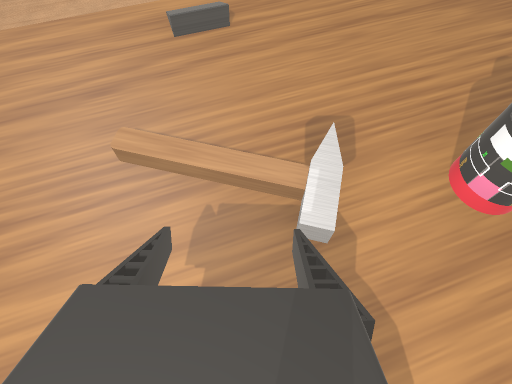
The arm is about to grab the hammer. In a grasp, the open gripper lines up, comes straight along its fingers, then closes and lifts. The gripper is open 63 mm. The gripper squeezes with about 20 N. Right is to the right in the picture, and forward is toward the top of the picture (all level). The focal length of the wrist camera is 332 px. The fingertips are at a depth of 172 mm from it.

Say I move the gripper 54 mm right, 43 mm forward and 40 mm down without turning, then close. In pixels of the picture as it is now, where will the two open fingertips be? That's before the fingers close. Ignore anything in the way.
[269, 200] and [360, 202]

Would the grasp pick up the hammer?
Yes.
